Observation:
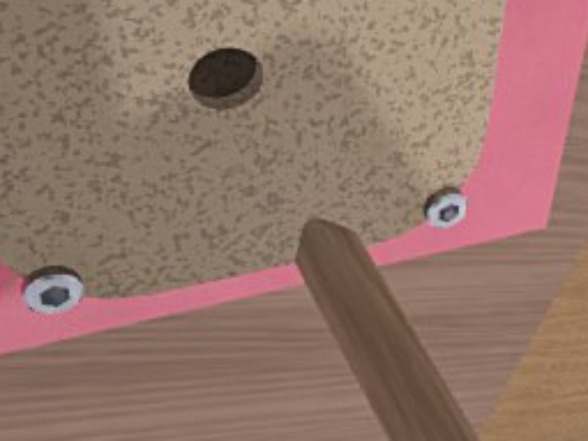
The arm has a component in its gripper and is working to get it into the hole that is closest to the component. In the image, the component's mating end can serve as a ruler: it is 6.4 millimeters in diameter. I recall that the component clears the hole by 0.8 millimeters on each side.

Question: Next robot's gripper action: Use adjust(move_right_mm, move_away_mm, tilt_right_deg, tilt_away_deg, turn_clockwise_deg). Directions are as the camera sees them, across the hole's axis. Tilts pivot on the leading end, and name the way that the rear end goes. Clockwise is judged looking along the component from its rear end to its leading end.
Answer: adjust(-0.4, 0.5, 0, 0, 0)

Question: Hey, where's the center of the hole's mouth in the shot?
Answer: (226, 79)

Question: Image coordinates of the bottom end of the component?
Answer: (314, 226)

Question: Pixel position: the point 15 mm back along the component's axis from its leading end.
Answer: (374, 334)

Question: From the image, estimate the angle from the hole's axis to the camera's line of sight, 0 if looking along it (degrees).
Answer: 37

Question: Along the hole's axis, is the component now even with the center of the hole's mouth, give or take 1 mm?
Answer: No

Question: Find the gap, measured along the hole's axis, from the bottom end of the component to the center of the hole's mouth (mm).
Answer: 26.3

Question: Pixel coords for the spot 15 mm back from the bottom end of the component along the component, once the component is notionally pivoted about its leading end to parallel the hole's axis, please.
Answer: (374, 333)

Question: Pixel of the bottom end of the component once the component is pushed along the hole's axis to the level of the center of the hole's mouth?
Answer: (228, 74)
